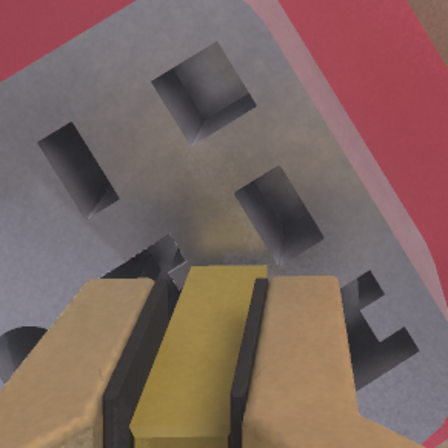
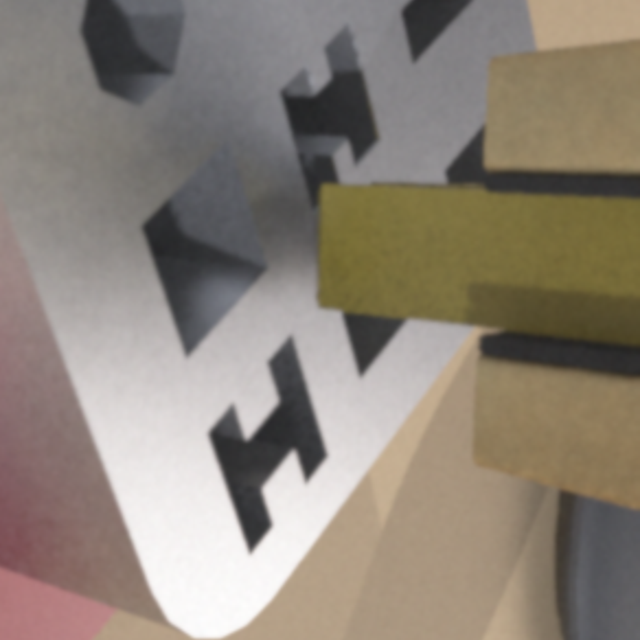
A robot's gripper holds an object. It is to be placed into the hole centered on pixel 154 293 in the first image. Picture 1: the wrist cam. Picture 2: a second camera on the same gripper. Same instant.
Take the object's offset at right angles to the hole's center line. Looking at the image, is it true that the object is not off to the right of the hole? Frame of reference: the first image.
No

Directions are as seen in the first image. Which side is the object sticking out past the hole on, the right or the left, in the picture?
right

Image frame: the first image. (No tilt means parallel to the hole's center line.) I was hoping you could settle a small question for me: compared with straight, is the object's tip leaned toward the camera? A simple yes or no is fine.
Yes

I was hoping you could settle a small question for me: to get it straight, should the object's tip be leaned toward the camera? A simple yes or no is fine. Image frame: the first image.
No

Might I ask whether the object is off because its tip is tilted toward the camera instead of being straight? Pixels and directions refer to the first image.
Yes

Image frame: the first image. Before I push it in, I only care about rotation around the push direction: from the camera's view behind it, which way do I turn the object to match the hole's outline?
Counterclockwise

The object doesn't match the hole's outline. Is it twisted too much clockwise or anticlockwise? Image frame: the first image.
clockwise

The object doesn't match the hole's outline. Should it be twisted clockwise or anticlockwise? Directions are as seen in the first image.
anticlockwise
